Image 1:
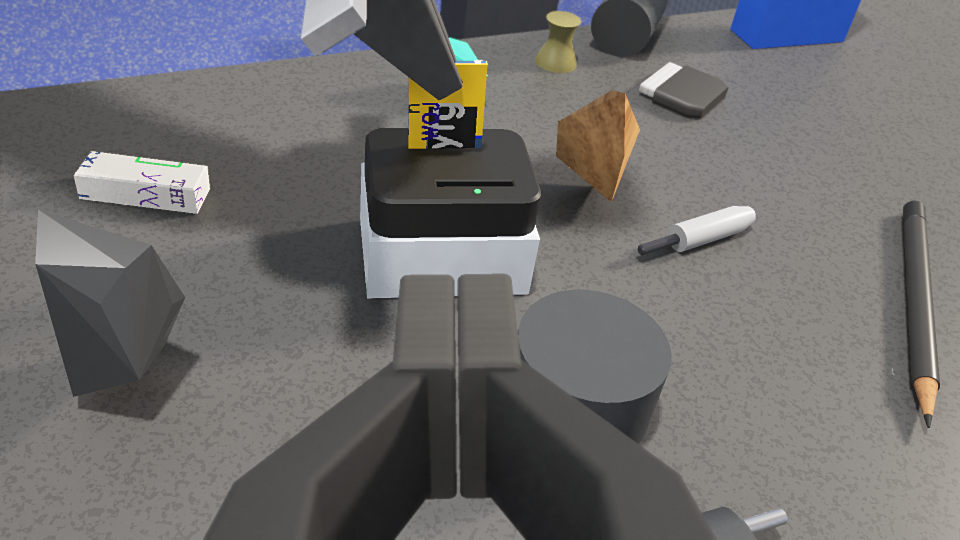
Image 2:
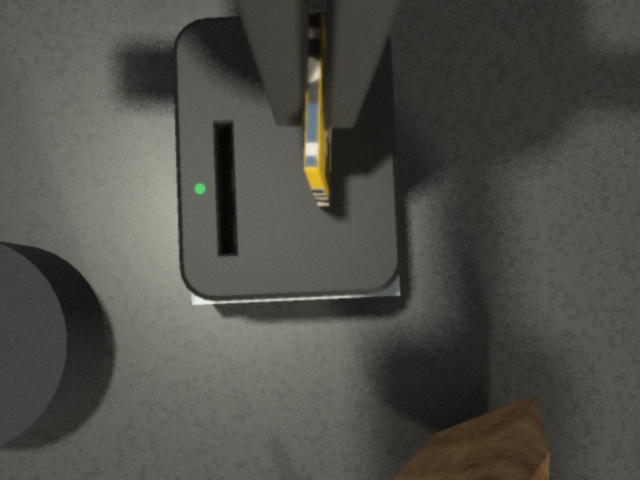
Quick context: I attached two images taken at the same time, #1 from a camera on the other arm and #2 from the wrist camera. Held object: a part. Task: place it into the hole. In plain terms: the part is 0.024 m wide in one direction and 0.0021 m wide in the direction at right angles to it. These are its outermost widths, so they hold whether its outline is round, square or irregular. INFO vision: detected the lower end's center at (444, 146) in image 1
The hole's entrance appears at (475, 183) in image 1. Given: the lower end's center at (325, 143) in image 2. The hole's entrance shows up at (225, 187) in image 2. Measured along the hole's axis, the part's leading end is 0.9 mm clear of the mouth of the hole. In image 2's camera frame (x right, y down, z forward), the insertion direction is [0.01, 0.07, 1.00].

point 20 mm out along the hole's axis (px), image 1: (482, 129)
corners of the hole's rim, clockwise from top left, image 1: (436, 180), (512, 180), (513, 185), (437, 185)
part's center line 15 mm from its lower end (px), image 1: (446, 108)
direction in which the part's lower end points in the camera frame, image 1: [-0.06, 0.71, 0.70]
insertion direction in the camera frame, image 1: [-0.11, 0.75, 0.66]
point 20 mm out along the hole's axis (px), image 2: (208, 170)
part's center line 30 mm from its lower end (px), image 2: (314, 92)
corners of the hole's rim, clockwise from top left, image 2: (215, 123), (230, 122), (235, 253), (220, 254)
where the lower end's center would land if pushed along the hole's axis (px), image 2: (325, 144)
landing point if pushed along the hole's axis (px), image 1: (444, 148)

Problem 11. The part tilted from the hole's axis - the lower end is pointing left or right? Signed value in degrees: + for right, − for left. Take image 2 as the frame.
3

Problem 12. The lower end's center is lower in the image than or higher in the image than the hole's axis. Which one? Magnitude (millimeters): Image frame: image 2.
higher, 8.2 mm

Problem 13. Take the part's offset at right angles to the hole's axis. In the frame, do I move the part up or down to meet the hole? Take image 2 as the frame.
down

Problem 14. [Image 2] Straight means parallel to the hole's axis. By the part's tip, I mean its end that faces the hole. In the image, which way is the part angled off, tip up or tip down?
Tip down

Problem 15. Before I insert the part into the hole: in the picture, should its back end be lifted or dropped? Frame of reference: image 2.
Dropped

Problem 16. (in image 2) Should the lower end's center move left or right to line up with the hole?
left

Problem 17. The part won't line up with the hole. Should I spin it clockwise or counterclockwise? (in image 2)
Spin it 4° counterclockwise.

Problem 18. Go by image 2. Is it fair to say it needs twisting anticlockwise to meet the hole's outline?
Yes
